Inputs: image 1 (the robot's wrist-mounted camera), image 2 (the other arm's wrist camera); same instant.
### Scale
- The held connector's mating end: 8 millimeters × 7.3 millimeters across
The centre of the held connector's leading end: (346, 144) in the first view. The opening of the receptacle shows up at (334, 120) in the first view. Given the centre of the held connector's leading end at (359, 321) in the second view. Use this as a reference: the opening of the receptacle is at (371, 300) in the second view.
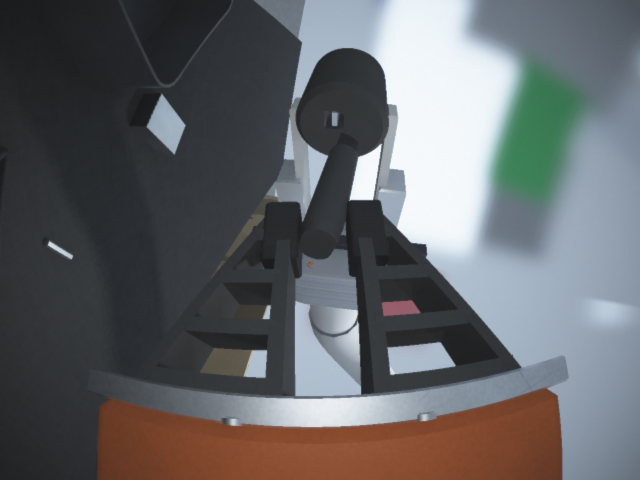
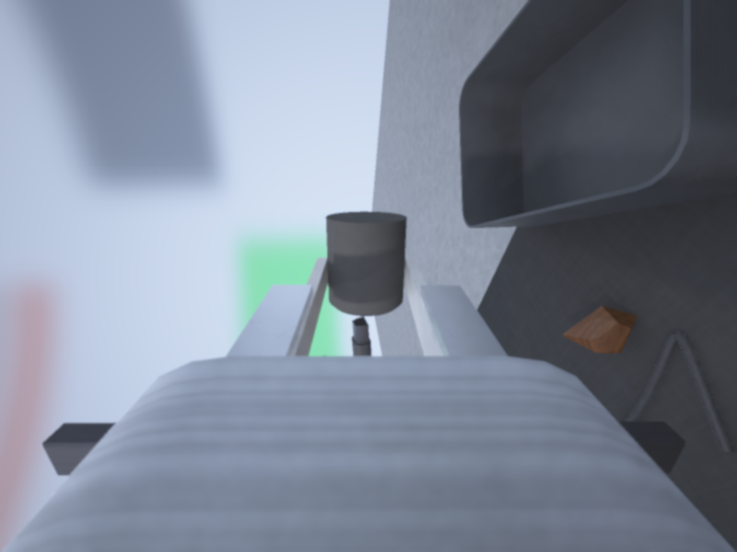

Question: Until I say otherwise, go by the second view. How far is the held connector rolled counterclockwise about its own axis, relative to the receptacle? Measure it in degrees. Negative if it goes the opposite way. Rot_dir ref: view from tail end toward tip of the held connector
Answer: -18
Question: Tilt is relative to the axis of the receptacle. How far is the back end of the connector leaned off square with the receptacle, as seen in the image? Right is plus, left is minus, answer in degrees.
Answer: 3°
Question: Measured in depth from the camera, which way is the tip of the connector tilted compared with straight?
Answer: Toward the camera
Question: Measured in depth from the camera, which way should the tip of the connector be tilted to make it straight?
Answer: Away from the camera
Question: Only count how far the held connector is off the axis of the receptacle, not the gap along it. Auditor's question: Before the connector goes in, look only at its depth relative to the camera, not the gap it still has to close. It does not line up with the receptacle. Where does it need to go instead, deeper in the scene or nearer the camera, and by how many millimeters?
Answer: Deeper in the scene, 3.3 mm
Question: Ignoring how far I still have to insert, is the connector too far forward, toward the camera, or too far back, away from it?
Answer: It's too far forward.
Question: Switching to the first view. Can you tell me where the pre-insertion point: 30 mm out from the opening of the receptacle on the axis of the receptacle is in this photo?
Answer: (324, 169)
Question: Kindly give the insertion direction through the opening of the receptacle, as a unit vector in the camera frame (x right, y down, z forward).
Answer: [0.15, -0.83, 0.54]
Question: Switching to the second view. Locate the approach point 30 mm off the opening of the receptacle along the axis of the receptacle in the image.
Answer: (370, 349)
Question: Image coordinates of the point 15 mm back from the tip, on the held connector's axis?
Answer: (361, 342)
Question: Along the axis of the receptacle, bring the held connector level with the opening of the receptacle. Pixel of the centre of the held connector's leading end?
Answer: (359, 302)
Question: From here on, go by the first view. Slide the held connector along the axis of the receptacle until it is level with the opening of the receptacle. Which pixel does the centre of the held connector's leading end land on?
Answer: (348, 128)
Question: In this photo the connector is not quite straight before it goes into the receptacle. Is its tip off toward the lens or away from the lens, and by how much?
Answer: Away from the lens, 11°
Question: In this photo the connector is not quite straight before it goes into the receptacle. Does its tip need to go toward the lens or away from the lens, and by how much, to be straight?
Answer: Toward the lens, 11°
